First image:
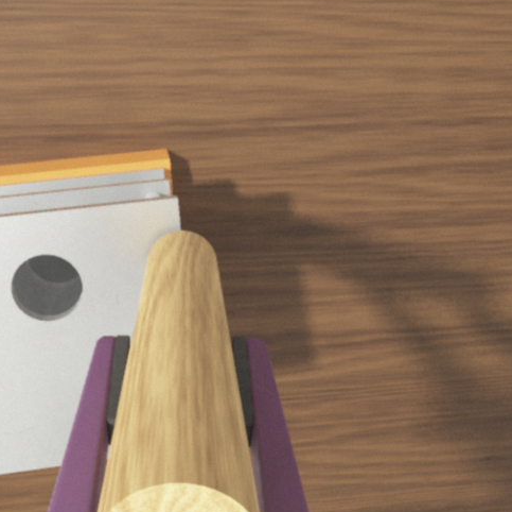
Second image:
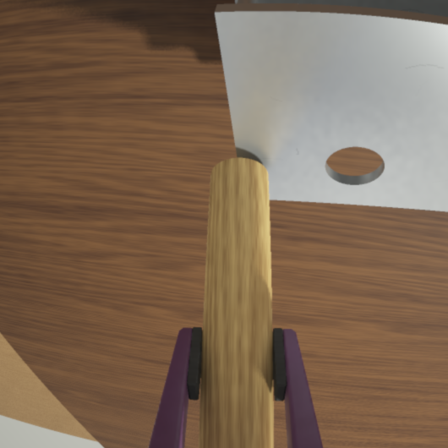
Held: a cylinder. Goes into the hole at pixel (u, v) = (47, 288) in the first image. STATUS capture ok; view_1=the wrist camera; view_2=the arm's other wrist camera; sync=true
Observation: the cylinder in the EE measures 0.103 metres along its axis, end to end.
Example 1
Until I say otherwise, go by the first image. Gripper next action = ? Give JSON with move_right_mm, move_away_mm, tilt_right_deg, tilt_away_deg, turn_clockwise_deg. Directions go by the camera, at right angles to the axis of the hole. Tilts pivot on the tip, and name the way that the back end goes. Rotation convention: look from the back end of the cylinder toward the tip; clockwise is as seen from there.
{"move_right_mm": -35.8, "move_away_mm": 7.9, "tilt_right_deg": 6, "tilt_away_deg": 0, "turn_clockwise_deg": 0}
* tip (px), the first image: [182, 264]
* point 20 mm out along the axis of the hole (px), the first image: [37, 316]
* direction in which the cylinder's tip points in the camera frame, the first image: [0.00, -0.25, 0.97]
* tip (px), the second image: [239, 176]
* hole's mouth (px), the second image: [354, 166]
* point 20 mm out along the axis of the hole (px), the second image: [356, 220]
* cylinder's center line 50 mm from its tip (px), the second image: [237, 327]
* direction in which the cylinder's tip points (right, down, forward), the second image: [0.01, -0.89, 0.46]
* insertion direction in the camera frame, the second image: [0.12, -0.88, 0.45]
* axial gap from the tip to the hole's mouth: 3 mm
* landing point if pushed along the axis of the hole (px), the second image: [240, 167]
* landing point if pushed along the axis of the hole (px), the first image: [180, 260]
